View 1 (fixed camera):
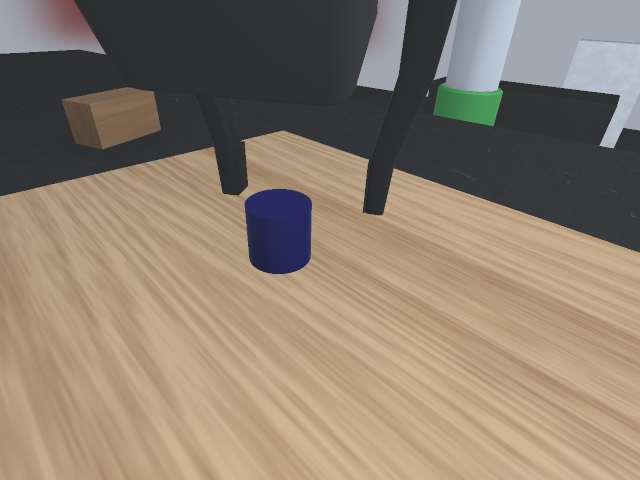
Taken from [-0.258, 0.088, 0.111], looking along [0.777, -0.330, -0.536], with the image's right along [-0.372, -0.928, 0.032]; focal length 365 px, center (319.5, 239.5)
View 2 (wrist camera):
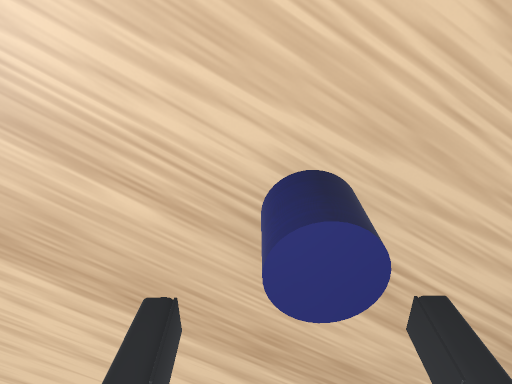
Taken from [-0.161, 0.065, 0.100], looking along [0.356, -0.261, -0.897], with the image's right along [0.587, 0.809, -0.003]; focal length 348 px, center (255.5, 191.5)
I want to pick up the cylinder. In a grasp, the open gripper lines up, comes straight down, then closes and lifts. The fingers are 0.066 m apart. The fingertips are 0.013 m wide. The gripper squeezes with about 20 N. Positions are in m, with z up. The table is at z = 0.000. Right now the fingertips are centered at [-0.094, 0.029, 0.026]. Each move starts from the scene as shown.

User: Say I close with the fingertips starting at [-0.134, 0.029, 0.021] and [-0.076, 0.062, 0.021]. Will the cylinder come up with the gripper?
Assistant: Yes

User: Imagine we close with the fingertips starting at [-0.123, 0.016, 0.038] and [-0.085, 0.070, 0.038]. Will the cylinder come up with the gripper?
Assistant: No.

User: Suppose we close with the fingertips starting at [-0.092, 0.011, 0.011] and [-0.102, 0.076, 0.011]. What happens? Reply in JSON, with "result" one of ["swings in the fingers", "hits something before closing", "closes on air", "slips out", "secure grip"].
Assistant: {"result": "secure grip"}
